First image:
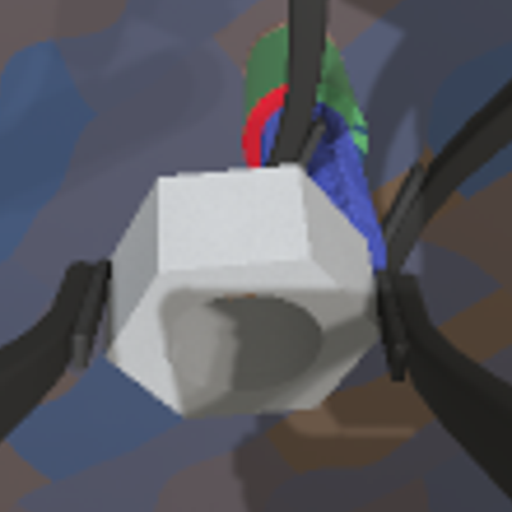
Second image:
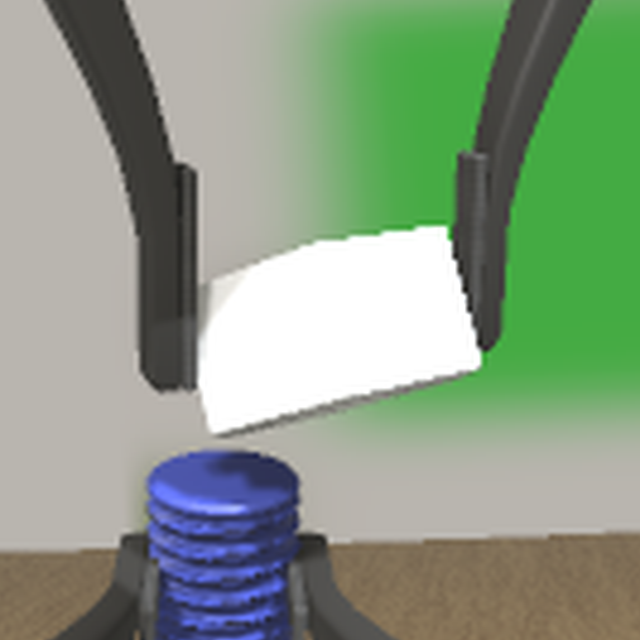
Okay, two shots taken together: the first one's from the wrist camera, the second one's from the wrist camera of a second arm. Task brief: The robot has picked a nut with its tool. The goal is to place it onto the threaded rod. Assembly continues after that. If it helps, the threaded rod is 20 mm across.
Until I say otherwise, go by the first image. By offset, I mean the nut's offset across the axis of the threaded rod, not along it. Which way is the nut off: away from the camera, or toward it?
toward
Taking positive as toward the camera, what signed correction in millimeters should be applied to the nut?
-7.7 mm
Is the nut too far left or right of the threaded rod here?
left
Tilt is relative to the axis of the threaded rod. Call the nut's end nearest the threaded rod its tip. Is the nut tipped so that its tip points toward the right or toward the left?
Its tip points toward the left.
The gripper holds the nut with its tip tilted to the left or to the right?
The tip is tilted to the left.
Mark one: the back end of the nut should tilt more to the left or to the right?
left
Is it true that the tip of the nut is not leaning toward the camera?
No
